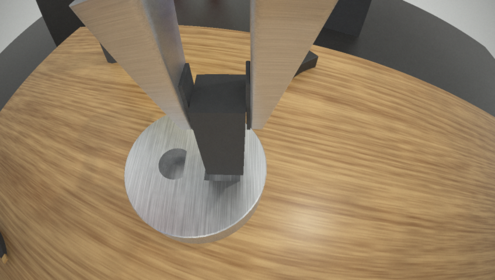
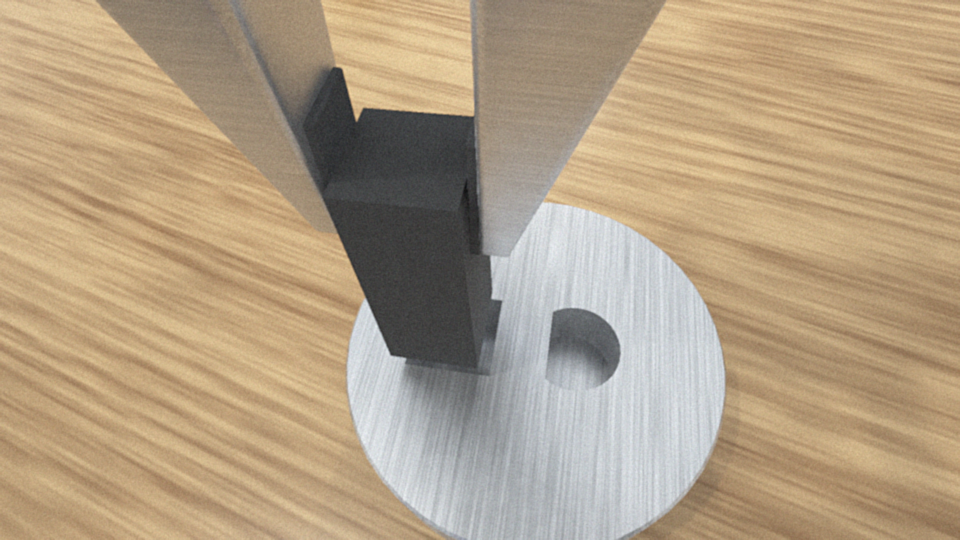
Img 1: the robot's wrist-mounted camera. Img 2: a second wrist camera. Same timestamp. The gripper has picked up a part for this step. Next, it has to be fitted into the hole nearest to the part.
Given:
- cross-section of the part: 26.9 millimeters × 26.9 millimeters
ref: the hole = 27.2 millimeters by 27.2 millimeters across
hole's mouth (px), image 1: [222, 165]
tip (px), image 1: [225, 158]
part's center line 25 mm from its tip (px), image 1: [223, 141]
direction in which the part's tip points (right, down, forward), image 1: [-0.03, 0.53, 0.85]
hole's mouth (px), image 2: [455, 331]
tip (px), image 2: [443, 323]
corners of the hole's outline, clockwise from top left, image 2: [424, 290], [502, 300], [489, 376], [404, 363]
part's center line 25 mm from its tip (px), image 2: [433, 279]
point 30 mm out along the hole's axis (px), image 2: [444, 284]
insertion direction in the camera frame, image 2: [0.06, 0.54, 0.84]
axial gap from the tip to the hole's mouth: 8 mm
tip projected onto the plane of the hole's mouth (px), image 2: [446, 334]
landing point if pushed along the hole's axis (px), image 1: [226, 163]
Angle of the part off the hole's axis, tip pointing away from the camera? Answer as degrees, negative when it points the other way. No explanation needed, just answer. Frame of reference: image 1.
1.9
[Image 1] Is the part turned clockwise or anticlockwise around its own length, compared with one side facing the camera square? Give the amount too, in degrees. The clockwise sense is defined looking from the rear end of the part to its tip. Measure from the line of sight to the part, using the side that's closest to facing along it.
8.6 degrees clockwise
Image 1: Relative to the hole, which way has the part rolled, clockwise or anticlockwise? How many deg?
0.0 degrees
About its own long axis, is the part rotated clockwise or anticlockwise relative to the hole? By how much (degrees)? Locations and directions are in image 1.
0.0 degrees
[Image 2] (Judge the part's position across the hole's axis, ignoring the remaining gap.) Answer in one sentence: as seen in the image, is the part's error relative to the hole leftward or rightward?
Its error is leftward.
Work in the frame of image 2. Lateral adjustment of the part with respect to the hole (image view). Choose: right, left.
Right
